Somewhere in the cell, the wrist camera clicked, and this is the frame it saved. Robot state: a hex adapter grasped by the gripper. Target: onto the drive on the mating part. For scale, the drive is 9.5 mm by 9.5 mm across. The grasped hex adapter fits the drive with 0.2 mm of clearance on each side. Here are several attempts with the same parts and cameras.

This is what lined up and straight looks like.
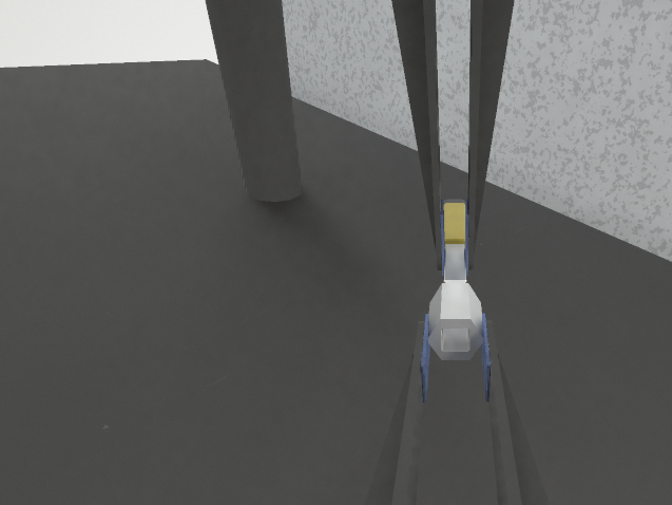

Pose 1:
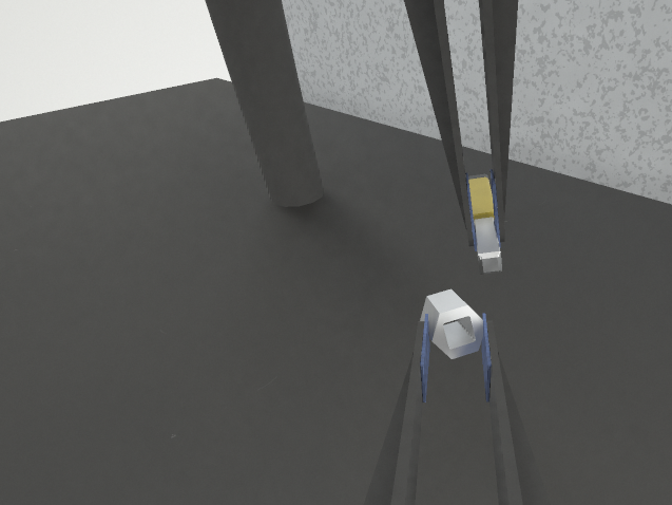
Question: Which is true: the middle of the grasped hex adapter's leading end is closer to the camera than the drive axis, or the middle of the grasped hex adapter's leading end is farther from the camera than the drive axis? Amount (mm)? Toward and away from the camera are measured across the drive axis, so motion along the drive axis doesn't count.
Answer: farther, 13.0 mm

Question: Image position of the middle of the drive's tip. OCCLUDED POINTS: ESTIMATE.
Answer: [490, 264]

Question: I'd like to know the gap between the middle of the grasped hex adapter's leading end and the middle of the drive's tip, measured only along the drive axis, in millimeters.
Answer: 13.5 mm

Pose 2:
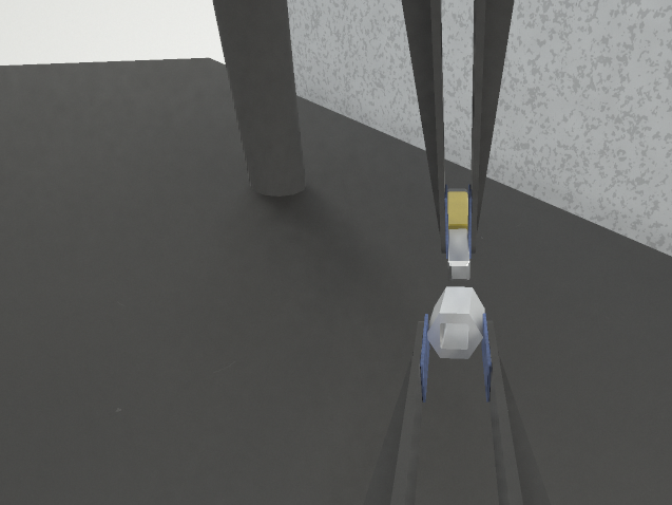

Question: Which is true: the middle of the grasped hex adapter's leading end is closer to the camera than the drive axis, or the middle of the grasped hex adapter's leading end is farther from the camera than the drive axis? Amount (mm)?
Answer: farther, 5.1 mm

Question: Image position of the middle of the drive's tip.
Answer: [458, 272]

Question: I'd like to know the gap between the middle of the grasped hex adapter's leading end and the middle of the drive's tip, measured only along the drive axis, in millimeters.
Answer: 20.5 mm

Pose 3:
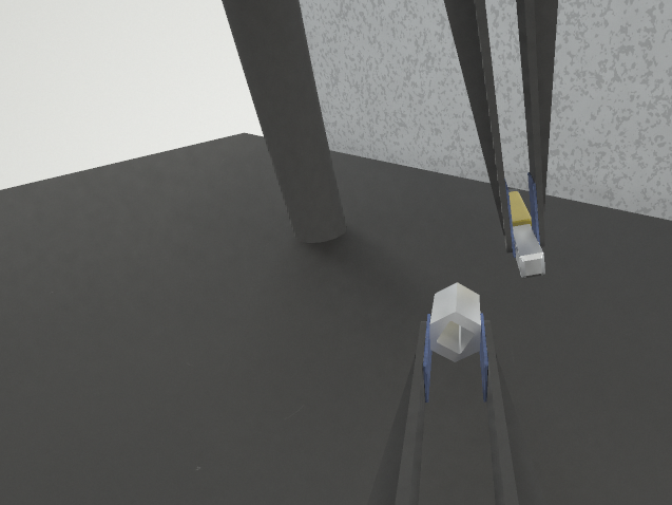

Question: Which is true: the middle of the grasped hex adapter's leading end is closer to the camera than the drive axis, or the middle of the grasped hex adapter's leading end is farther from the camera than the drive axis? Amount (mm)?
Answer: farther, 9.2 mm

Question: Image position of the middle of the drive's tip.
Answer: [533, 267]

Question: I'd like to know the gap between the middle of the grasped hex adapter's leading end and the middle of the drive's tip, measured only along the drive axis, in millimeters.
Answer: 3.1 mm

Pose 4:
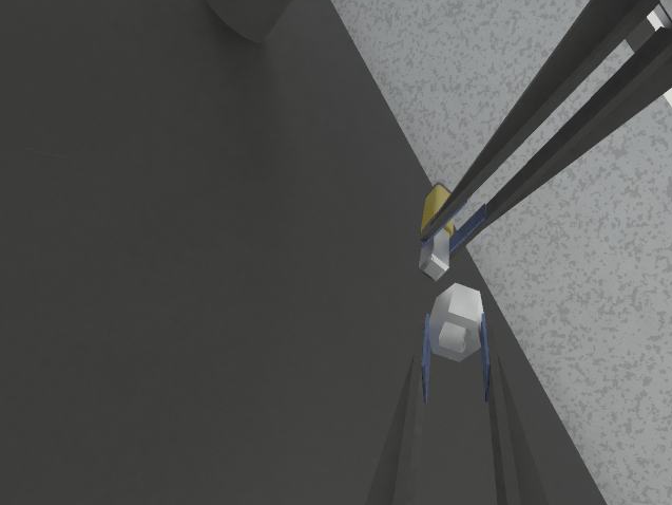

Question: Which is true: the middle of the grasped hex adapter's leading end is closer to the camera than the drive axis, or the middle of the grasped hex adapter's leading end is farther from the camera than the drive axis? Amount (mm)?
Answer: farther, 7.4 mm

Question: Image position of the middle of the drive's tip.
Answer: [433, 270]

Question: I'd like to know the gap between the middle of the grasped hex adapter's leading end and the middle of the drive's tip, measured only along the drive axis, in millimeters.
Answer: 15.9 mm

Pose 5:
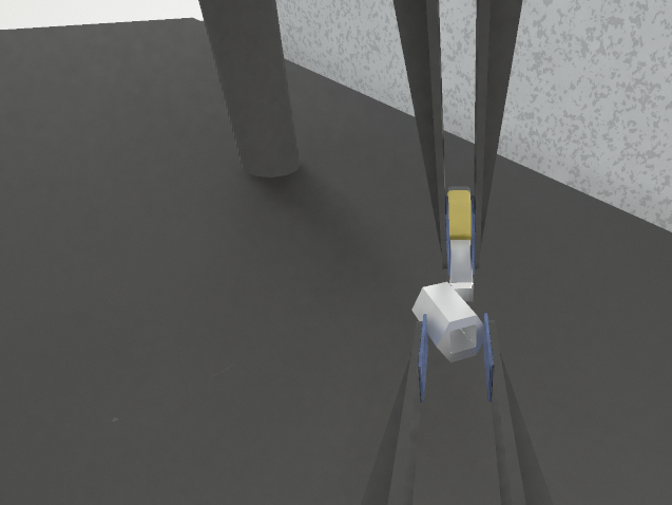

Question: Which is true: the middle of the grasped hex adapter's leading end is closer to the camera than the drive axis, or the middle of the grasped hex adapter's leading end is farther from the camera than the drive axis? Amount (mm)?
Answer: farther, 0.6 mm

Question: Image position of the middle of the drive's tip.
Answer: [461, 295]

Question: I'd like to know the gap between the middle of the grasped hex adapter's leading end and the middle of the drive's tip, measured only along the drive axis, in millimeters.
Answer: 5.4 mm

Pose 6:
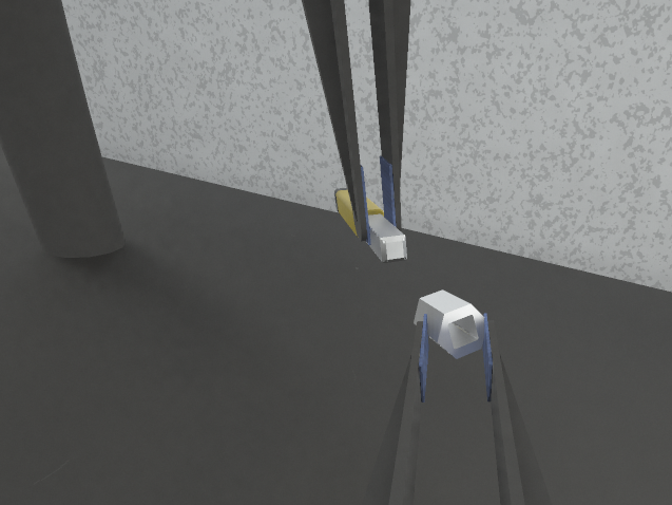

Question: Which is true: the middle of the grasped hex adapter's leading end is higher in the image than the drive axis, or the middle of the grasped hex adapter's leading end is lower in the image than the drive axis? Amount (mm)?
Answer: lower, 27.2 mm

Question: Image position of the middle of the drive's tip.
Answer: [395, 250]

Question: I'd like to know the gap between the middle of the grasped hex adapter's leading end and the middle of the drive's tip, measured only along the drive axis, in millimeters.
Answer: 1.7 mm

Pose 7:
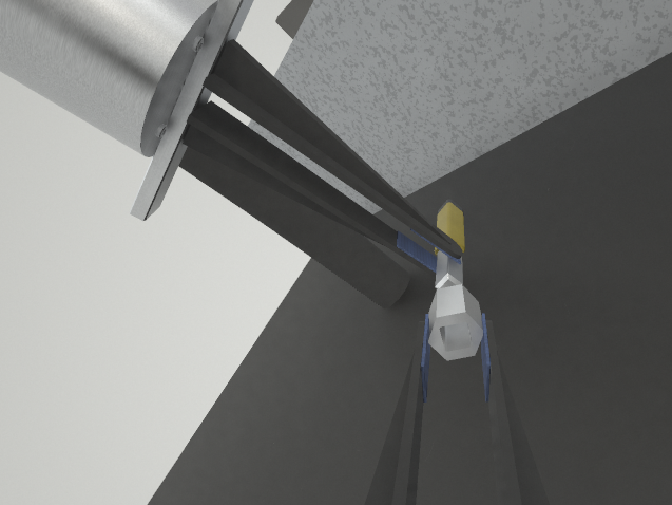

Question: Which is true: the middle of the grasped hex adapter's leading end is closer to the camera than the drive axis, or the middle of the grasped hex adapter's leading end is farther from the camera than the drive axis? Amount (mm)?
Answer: closer, 4.2 mm

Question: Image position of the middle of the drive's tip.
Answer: [449, 287]

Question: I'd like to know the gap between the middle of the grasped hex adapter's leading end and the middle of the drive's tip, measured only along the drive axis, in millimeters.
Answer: 23.3 mm
